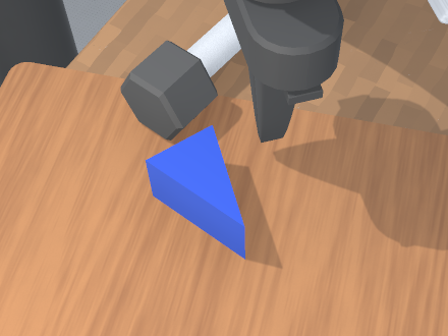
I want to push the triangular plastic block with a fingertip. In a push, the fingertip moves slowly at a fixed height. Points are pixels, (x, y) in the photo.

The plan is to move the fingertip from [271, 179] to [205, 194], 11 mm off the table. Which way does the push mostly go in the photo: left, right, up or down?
left

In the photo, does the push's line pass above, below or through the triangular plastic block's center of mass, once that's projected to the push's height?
Through it

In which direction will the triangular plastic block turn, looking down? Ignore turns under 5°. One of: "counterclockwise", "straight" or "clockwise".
straight
